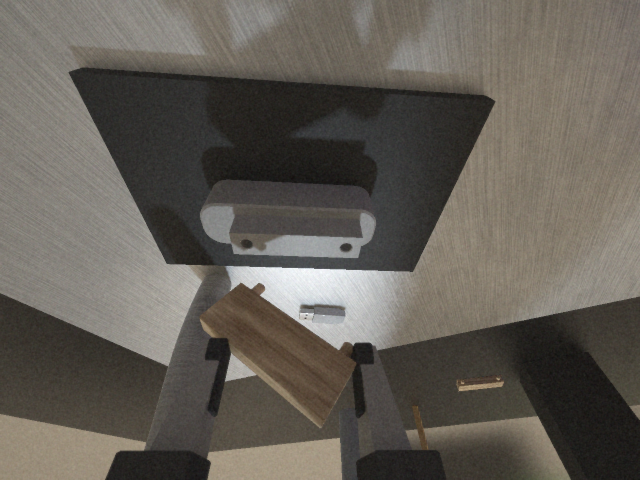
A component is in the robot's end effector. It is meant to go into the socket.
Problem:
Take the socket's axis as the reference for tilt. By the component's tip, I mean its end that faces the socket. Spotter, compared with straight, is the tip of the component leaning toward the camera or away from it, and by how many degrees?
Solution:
Away from the camera, 3°
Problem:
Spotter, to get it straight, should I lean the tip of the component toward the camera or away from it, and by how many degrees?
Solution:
Toward the camera, 3°
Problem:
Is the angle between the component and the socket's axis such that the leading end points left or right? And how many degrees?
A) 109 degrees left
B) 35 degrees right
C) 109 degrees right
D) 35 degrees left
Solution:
B
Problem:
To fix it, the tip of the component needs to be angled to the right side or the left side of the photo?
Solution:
It needs to be angled to the left side.
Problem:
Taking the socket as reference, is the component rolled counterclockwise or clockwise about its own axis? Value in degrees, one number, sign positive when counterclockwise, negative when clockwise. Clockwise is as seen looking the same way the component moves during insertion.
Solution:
-2
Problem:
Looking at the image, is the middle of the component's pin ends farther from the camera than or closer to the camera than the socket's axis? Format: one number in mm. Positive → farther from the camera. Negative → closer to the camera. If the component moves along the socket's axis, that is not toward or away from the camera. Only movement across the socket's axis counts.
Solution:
13
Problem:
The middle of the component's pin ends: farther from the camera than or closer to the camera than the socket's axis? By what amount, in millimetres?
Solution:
farther, 13 mm
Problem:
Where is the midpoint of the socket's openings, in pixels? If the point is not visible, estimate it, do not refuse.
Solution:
(296, 246)
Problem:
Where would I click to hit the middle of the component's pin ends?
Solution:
(302, 313)
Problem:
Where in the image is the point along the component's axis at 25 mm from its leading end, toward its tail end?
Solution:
(259, 363)
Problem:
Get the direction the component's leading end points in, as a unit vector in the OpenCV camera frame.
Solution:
[0.56, -0.50, 0.66]
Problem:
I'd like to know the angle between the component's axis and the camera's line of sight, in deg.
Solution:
62 degrees
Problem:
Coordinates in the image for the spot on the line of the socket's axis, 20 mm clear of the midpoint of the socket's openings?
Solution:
(294, 282)
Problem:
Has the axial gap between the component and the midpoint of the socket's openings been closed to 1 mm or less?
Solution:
no
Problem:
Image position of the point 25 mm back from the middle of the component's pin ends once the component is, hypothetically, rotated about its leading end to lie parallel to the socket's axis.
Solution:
(300, 379)
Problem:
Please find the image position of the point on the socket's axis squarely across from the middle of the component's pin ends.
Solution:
(293, 295)
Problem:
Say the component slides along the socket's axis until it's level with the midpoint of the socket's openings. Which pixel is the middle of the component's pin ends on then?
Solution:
(304, 265)
